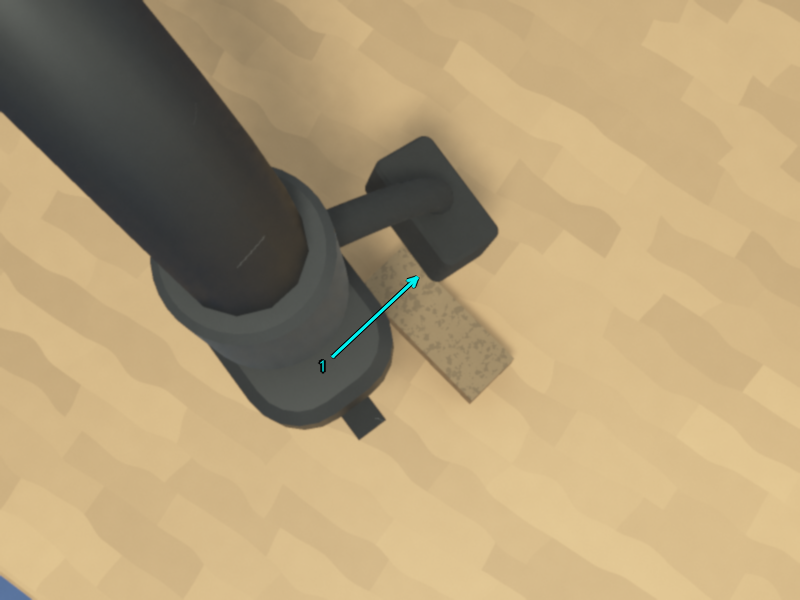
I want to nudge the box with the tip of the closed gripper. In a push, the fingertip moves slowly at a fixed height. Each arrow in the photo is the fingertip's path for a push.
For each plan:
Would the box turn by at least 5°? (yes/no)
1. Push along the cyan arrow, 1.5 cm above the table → yes
